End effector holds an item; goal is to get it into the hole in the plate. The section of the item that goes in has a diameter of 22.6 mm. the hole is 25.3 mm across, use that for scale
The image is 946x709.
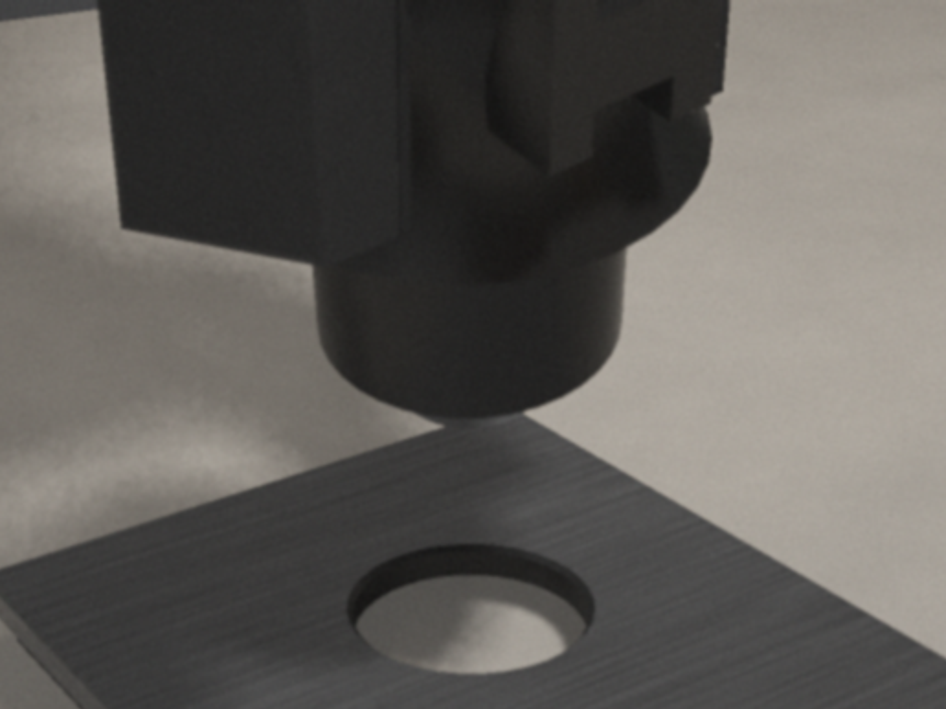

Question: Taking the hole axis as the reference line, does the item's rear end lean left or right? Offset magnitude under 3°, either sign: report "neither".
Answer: neither
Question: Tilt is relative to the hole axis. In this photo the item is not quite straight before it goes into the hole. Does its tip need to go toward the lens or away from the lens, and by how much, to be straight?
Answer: Toward the lens, 17°
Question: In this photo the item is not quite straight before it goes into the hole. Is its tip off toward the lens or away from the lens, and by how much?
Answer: Away from the lens, 17°
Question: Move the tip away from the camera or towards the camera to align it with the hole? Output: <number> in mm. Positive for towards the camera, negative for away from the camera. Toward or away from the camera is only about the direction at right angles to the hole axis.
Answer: -0.4
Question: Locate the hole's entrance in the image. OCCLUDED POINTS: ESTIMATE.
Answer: (470, 604)
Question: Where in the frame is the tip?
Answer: (469, 377)
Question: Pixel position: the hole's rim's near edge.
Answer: (470, 669)
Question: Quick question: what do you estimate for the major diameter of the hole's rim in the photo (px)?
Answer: 236 px
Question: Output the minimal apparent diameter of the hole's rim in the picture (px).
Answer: 123 px
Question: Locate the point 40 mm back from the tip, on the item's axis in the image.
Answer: (465, 23)
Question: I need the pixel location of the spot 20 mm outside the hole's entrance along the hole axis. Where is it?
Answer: (470, 437)
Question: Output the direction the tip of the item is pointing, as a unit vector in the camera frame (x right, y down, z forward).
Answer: [0.06, 0.69, 0.72]
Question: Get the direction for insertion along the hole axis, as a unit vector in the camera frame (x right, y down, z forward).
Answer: [0.04, 0.87, 0.50]
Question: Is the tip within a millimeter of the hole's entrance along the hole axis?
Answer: no
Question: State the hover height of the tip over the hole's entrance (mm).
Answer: 26.9 mm
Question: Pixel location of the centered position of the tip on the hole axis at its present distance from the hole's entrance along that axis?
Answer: (470, 375)
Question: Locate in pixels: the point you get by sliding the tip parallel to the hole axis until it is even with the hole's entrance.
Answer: (469, 606)
